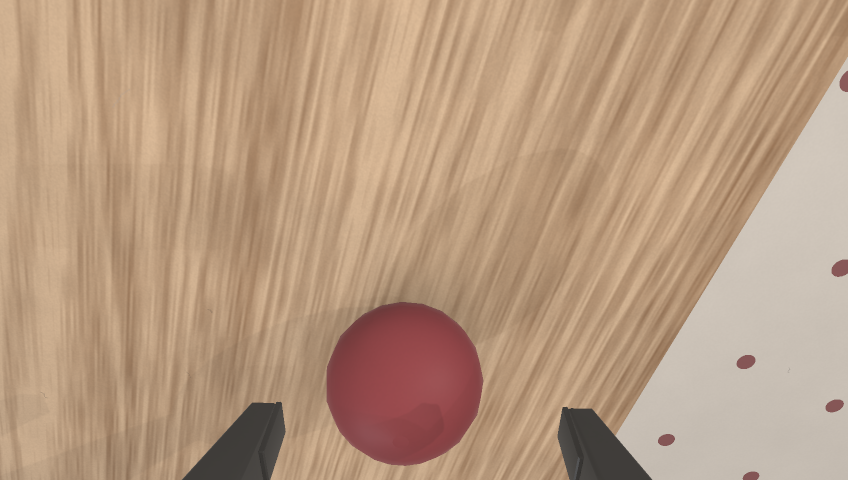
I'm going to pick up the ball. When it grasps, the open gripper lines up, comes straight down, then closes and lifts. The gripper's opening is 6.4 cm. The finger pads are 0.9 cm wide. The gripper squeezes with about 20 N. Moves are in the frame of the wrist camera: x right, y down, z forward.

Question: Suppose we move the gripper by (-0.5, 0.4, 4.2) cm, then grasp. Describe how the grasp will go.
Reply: It's held firmly, and lifts cleanly.
